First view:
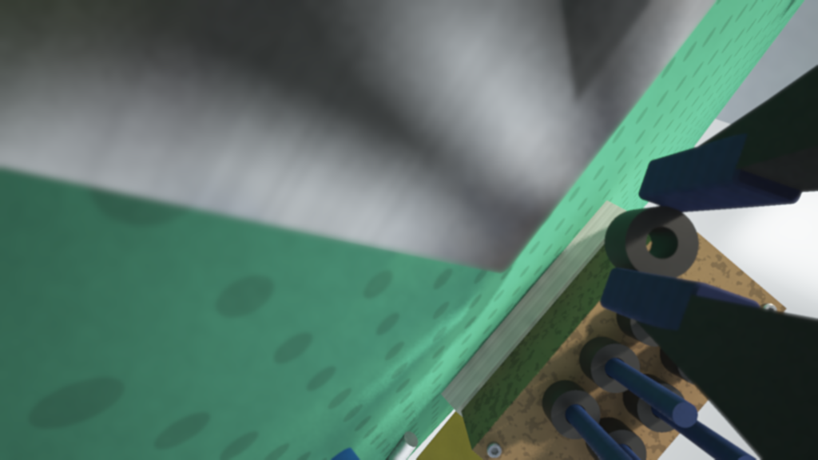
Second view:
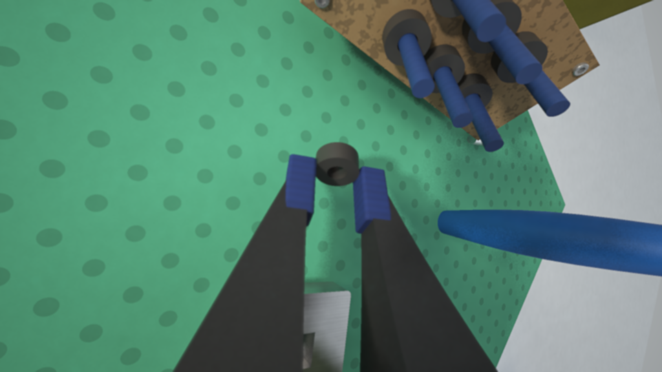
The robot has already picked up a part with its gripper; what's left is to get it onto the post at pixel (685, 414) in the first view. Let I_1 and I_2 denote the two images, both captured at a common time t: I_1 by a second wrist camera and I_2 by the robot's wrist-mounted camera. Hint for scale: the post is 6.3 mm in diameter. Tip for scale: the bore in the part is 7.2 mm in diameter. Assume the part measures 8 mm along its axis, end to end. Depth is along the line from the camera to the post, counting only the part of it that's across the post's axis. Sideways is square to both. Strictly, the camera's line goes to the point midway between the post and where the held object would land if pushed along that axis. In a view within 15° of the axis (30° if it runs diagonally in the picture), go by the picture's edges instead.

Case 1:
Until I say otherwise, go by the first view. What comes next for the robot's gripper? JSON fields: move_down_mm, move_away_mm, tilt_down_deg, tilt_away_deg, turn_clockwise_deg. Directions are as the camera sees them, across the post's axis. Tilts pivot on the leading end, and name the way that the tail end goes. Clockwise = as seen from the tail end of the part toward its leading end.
{"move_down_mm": 35.1, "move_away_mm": 27.5, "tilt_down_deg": 2, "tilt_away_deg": 0, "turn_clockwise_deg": 0}
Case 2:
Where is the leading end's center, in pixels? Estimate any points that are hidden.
(636, 242)
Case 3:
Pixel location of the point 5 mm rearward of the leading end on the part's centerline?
(652, 242)
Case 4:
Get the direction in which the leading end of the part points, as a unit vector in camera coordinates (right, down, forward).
[-0.01, 0.03, 1.00]
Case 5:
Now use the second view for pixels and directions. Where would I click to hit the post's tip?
(462, 120)
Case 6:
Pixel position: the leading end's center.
(337, 157)
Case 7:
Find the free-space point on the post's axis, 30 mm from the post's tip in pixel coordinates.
(495, 195)
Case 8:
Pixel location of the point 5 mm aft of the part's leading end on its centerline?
(336, 167)
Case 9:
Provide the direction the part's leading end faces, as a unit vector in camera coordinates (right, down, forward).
[0.03, -0.81, 0.59]
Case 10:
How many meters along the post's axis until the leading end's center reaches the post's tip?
0.001 m
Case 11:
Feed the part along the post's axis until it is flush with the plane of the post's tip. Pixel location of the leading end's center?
(337, 154)
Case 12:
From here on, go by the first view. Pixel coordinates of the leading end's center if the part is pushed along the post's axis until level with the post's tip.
(633, 242)
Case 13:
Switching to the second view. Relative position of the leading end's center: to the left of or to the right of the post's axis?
Left
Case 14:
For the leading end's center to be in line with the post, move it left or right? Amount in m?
Right, 0.045 m
